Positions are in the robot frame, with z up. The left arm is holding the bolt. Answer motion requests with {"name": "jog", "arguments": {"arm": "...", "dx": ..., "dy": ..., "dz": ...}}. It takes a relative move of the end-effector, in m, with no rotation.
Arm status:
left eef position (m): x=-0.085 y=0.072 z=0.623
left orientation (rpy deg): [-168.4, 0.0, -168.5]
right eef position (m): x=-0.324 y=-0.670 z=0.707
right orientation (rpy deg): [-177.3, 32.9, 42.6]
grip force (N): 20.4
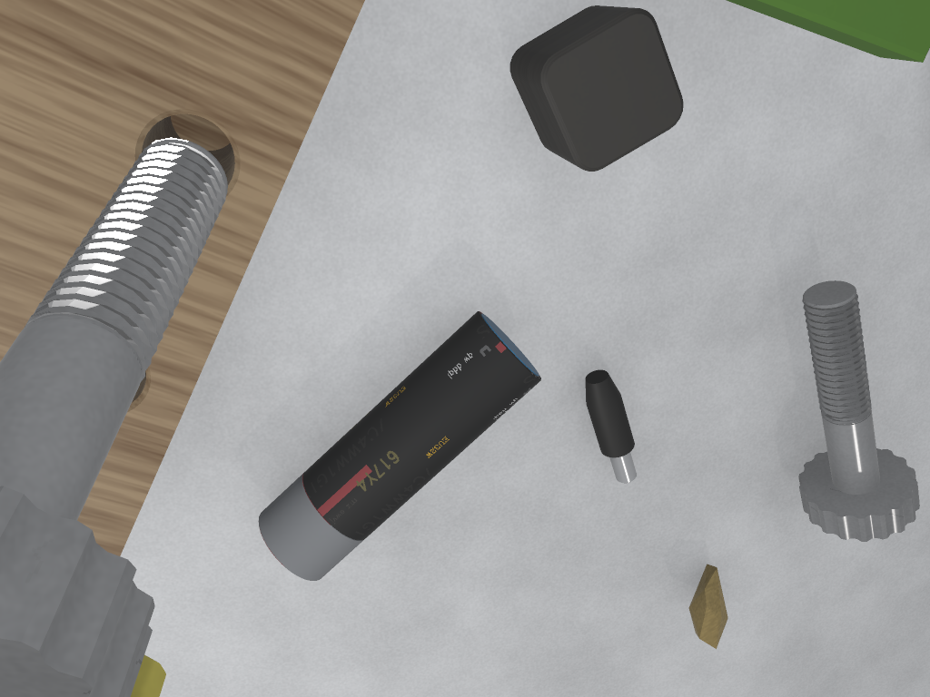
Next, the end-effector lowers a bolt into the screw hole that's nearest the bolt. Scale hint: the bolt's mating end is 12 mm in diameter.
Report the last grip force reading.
20.4 N
